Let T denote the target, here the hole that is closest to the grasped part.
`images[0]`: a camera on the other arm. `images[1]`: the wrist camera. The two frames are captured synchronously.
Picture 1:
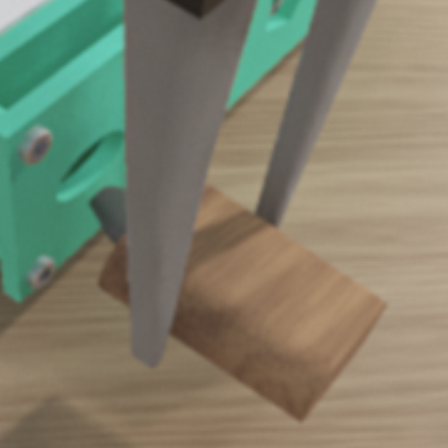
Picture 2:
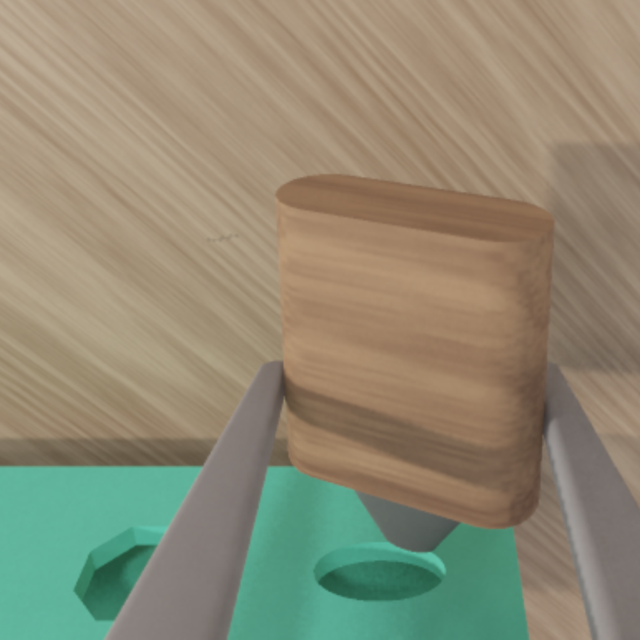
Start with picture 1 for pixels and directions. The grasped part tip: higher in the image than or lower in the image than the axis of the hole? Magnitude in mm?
Lower, 4.1 mm
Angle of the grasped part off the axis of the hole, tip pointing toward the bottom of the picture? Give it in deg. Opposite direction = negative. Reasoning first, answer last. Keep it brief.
Tip at [101, 195]
50 mm back along its center line: [317, 339]
If it were straight, that would be at [320, 332]
The difference has a component of 7.4 px toward the bottom of the picture
At about 5.56 px/mm, that's 7.4 / 5.56 = 1.3 mm
Its back end leans asin(1.3 / 50) = 1° that way, so its tip points toward the top of the picture
Answer: -1
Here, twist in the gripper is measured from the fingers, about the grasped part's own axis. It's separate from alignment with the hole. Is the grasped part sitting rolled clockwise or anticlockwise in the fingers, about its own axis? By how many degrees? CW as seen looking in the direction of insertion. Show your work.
Across its tip, its midline runs from [98, 203] to [104, 186]
Square in the fingers, that would run from [100, 202] to [102, 188]
So it's rolled about 23° clockwise
Answer: Clockwise, 23°
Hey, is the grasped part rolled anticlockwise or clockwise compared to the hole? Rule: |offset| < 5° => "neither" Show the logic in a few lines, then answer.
Across its tip, its midline runs from [98, 203] to [104, 186]
Matched to the hole, that would run from [100, 202] to [102, 188]
So it's rolled about 23° clockwise
Answer: Clockwise
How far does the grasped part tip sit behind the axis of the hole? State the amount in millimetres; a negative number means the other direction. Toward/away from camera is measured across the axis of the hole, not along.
-2.5
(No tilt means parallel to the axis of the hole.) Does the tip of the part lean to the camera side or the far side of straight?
It leans to the camera side, by 2°.
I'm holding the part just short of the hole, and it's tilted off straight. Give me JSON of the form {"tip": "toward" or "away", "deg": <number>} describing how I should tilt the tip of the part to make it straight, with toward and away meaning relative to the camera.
{"tip": "away", "deg": 2}
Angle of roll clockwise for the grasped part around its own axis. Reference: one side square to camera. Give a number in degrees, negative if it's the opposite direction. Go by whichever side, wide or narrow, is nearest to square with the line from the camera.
-33
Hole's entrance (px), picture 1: [91, 164]
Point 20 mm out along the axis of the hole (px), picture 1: [172, 214]
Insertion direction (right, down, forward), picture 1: [-0.82, -0.50, 0.28]
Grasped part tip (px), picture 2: [409, 540]
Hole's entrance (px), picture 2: [379, 570]
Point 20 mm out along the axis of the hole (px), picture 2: [377, 476]
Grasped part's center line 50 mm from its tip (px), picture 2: [409, 250]
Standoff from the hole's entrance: 6.4 mm
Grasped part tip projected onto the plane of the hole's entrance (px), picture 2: [409, 569]
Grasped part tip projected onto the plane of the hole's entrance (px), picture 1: [76, 179]
